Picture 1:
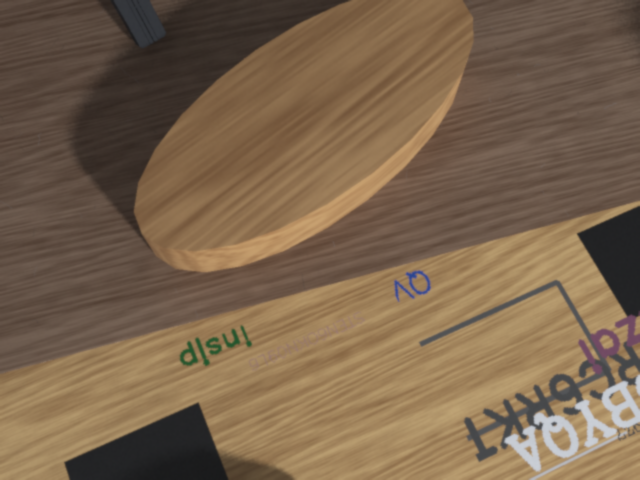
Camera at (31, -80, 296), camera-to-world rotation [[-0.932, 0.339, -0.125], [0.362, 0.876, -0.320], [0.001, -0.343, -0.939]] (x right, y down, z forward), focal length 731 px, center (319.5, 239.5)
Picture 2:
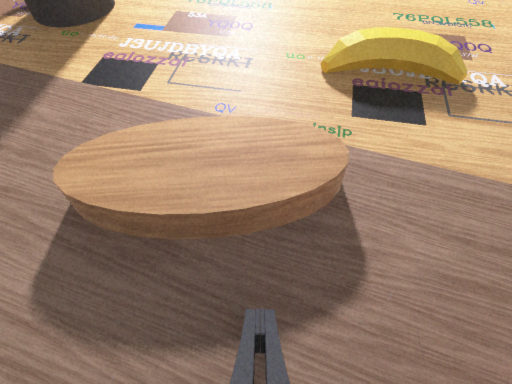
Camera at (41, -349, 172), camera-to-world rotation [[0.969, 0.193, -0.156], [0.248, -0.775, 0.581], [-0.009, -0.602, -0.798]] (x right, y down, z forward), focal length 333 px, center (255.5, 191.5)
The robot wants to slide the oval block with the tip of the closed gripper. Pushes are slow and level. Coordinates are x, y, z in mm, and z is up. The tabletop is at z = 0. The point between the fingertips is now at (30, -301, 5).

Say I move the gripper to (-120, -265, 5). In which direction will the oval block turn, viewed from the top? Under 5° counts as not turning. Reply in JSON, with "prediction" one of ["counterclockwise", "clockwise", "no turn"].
{"prediction": "no turn"}
